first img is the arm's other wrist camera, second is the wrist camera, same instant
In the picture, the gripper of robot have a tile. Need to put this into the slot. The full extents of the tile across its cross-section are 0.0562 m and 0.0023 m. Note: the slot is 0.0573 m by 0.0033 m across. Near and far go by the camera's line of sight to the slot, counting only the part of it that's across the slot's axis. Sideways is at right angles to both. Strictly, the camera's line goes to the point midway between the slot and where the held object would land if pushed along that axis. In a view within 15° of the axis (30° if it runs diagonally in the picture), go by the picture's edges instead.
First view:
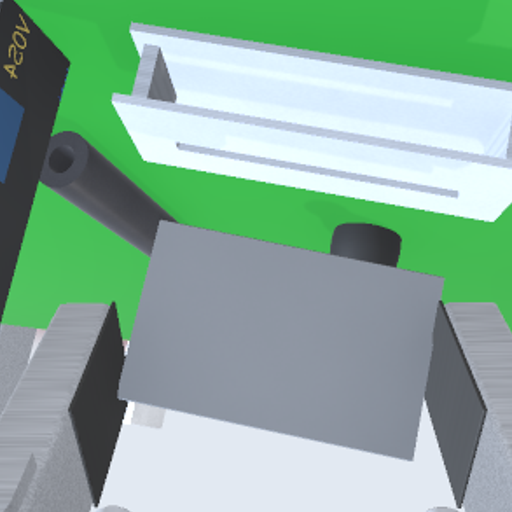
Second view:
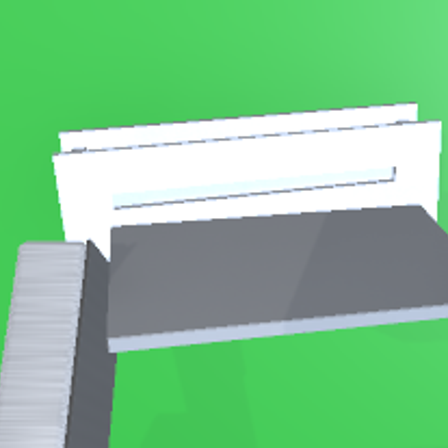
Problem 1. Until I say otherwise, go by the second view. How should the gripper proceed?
Turn the tile 2 degrees counterclockwise, as seen from its rear end. Then push it straight in.
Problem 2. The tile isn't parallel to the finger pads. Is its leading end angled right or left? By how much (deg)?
Left, 12 degrees
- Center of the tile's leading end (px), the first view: (300, 249)
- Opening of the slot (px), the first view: (316, 170)
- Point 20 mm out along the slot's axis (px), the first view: (296, 265)
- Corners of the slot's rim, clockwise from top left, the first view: (175, 142), (462, 191), (457, 198), (178, 149)
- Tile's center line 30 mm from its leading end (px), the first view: (269, 400)
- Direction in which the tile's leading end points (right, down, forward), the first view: [0.21, -0.97, 0.15]
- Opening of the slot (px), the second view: (258, 187)
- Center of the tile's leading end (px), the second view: (271, 220)
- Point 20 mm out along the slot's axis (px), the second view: (275, 228)
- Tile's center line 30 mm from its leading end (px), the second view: (307, 304)
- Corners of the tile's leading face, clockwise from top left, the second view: (111, 225), (418, 203), (417, 214), (112, 237)
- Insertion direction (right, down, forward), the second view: [-0.20, -0.36, 0.91]
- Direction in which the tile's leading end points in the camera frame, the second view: [-0.21, -0.37, 0.90]
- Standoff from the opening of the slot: 16.6 mm
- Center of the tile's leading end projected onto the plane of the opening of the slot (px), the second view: (257, 187)
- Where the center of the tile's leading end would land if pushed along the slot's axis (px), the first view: (316, 170)
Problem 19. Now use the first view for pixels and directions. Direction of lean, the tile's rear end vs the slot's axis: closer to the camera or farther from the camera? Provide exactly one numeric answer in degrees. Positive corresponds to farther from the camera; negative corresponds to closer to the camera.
-1
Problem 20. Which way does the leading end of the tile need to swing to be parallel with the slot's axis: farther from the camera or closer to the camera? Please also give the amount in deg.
Closer, 1 degree
